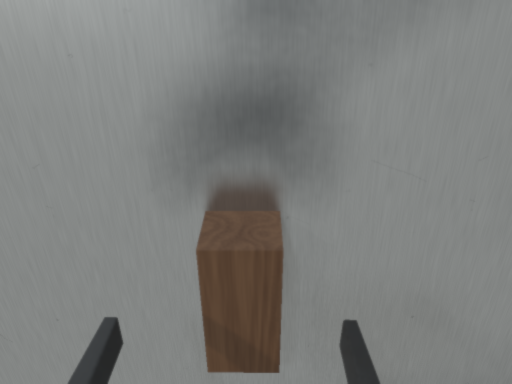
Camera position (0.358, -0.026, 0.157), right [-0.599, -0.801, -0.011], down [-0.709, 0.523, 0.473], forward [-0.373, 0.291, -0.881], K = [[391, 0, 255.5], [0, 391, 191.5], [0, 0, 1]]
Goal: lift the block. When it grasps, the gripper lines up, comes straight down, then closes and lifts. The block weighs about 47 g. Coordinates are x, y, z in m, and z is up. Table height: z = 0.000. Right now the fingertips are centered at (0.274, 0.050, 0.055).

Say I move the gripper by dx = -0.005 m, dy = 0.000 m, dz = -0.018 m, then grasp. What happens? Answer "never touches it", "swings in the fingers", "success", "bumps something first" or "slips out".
never touches it

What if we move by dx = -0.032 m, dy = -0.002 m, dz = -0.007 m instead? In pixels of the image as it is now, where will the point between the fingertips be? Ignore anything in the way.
(283, 360)

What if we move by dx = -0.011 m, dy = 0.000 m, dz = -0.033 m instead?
(251, 288)

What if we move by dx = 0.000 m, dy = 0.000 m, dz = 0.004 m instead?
(229, 341)

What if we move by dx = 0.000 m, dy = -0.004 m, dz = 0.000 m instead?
(240, 327)
